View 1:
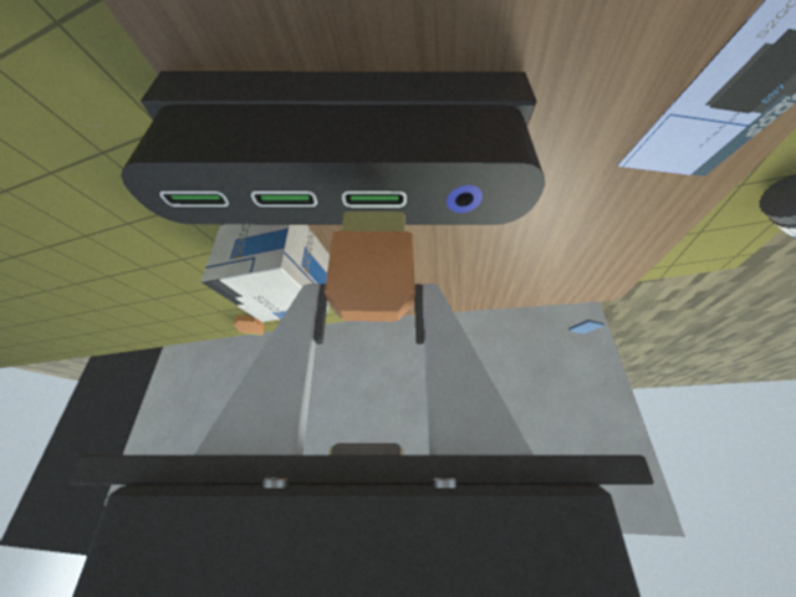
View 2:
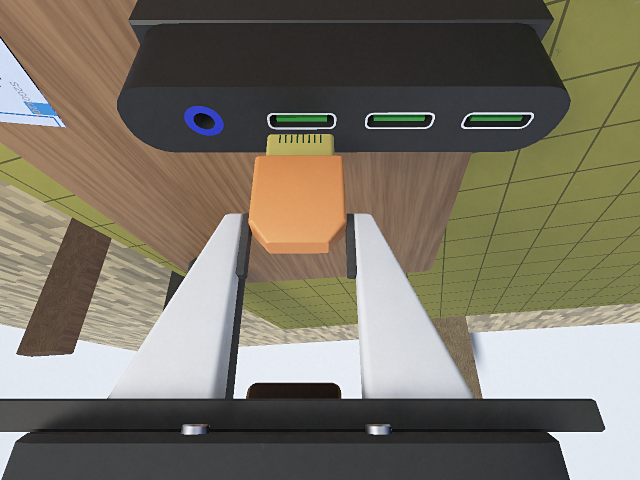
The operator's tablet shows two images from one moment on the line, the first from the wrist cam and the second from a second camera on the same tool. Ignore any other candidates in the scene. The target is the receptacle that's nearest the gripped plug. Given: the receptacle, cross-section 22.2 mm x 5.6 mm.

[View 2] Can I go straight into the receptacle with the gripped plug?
Yes. It's lined up and straight, so push it straight in.
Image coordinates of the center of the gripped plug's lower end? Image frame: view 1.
(374, 216)
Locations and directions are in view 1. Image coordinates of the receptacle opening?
(374, 199)
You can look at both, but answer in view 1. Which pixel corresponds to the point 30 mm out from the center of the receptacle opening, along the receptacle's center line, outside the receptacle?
(372, 264)
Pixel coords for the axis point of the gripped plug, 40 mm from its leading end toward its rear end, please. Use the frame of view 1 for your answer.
(369, 315)
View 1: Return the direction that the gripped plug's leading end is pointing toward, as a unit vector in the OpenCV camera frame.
[0.01, -0.89, 0.47]
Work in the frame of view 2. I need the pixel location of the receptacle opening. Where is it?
(301, 121)
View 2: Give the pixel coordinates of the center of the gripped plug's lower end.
(300, 139)
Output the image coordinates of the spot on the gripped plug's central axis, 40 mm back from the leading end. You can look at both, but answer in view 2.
(297, 247)
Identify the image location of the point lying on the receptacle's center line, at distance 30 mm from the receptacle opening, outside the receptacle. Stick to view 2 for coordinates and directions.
(299, 192)
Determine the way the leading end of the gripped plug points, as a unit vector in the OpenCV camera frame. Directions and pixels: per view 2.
[-0.01, -0.89, 0.46]
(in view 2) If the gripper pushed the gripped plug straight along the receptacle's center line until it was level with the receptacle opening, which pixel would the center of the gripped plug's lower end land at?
(301, 121)
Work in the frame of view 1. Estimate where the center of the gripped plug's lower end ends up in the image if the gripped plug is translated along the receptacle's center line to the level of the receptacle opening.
(374, 199)
